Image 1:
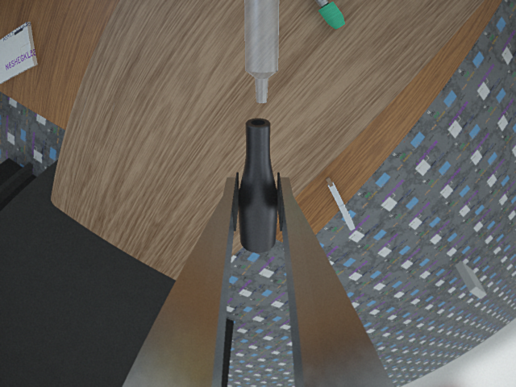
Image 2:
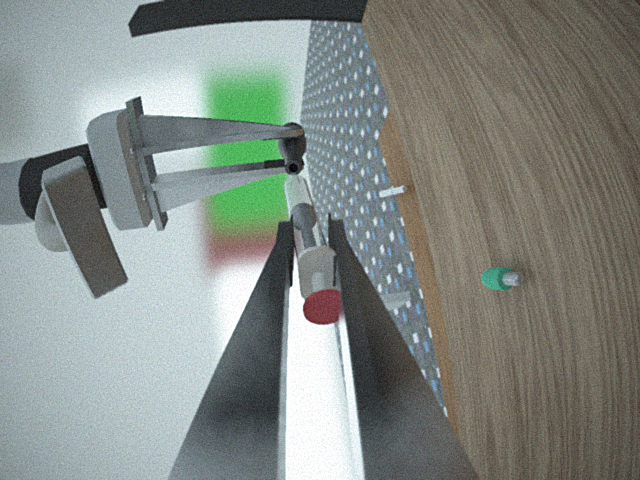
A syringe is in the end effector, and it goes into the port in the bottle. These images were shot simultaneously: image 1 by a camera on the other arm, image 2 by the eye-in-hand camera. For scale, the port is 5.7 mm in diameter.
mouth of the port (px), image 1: (258, 122)
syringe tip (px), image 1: (261, 101)
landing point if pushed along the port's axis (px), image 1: (261, 122)
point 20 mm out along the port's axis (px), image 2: (294, 182)
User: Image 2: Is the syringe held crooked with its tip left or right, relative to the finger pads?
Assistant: left
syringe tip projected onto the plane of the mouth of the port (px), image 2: (293, 170)
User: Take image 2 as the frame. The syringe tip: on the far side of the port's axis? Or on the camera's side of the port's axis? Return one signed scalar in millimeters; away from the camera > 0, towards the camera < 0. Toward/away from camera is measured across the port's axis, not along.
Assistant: 1.4
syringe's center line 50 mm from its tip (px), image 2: (304, 222)
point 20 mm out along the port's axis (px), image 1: (258, 74)
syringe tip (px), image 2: (293, 176)
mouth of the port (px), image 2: (293, 168)
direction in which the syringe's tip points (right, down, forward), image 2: [-0.16, -0.56, 0.81]
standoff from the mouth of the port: 8.9 mm
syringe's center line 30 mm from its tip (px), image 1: (261, 24)
